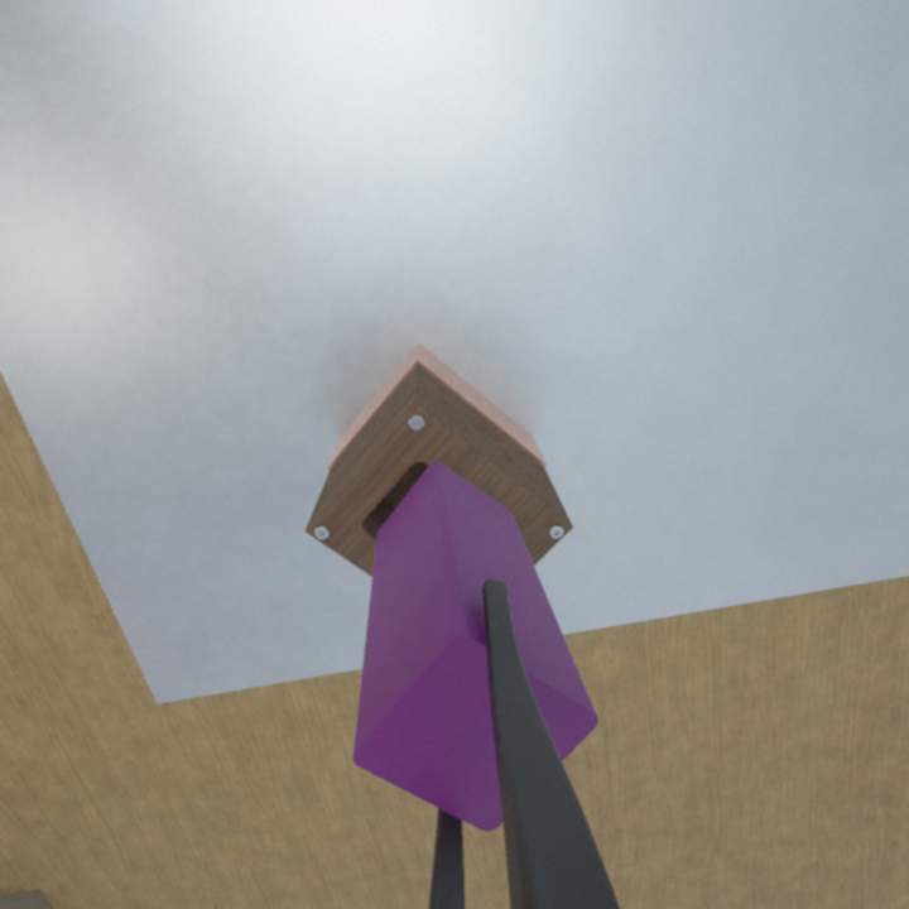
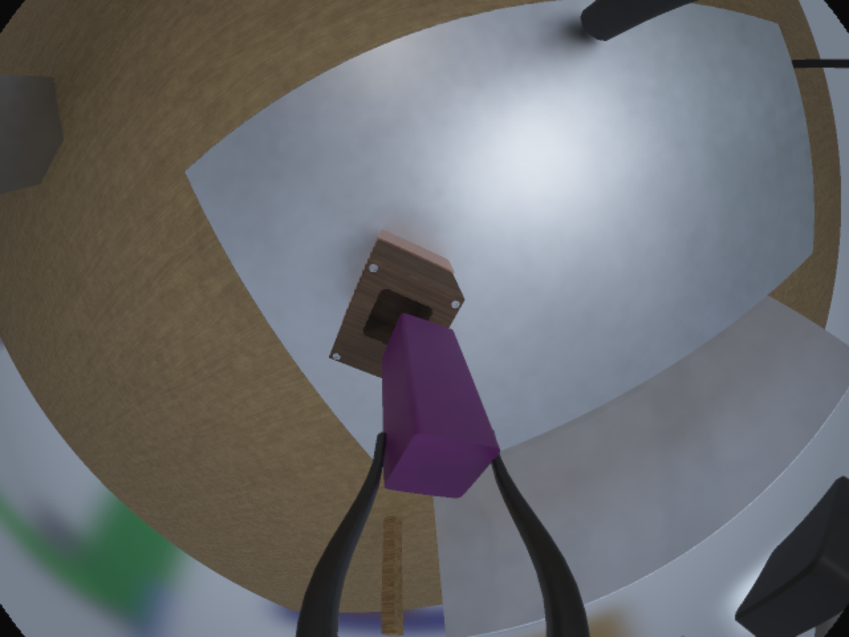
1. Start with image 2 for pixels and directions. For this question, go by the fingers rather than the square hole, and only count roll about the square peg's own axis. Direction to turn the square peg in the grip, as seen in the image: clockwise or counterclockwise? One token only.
counterclockwise
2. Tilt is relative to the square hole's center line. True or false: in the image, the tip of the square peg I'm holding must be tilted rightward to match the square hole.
True
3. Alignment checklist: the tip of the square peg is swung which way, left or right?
left
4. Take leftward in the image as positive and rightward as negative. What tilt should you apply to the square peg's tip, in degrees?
-3°
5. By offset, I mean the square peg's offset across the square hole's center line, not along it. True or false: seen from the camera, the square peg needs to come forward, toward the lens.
True
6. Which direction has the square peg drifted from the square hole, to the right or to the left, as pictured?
It has drifted to the right.
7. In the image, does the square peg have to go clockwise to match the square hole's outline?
Yes.
